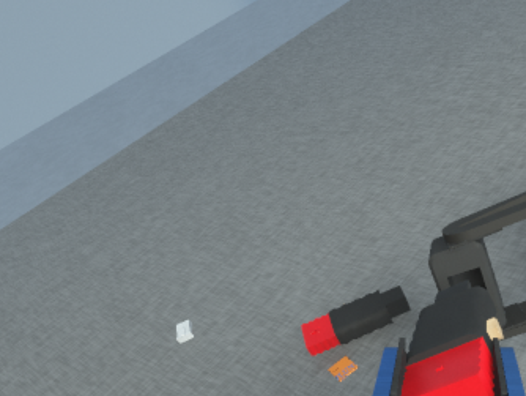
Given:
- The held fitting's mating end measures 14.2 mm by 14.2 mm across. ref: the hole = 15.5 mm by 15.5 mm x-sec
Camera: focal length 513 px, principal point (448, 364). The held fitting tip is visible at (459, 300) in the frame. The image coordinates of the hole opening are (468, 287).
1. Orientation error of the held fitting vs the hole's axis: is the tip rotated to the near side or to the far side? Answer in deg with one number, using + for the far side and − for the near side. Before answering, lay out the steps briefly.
Tip at (459, 300)
50 mm back along its center line: (450, 355)
If it were straight, that would be at (460, 360)
The difference has a component of 5.2 px to the near side
At about 2.62 px/mm, that's 5.2 / 2.62 = 2.0 mm
Its back end leans asin(2.0 / 50) = 2° that way, so its tip points to the far side
Answer: 2

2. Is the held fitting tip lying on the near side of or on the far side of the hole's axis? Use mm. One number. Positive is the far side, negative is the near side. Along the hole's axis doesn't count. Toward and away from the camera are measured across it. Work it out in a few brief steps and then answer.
Tip at (459, 300), hole at (468, 287)
Gap along the axis ≈ 21.7 mm
Pushed straight in, it lands at (459, 281)
Its miss has a component of 6.7 px to the near side
Scale that way ≈ 2.07 px/mm
Offset = 6.7 / 2.07 = 3.2 mm
Answer: -3.2

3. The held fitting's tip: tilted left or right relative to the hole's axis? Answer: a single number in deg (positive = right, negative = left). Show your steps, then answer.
Tip at (459, 300)
50 mm back along its center line: (450, 355)
If it were straight, that would be at (460, 360)
The difference has a component of 9.2 px left
At about 3.01 px/mm, that's 9.2 / 3.01 = 3.1 mm
Its back end leans asin(3.1 / 50) = 4° that way, so its tip points right
Answer: 4

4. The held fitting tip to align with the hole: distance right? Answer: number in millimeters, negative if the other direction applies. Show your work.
Tip at (459, 300), hole at (468, 287)
Gap along the axis ≈ 21.7 mm
Pushed straight in, it lands at (459, 281)
Its miss has a component of 8.7 px left
Scale that way ≈ 2.2 px/mm
Offset = 8.7 / 2.2 = 4.0 mm
Answer: 4.0

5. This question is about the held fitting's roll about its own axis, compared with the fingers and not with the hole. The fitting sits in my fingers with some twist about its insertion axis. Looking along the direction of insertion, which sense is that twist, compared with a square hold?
Counterclockwise

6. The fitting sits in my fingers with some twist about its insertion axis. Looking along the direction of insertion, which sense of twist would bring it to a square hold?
Clockwise

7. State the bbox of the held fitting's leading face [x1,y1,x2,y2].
[438, 279, 481, 319]

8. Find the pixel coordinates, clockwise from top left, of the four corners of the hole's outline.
(446, 277), (479, 266), (489, 297), (457, 307)

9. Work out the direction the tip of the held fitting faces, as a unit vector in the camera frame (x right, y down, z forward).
[0.08, -0.47, 0.88]

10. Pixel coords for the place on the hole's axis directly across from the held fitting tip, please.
(469, 307)
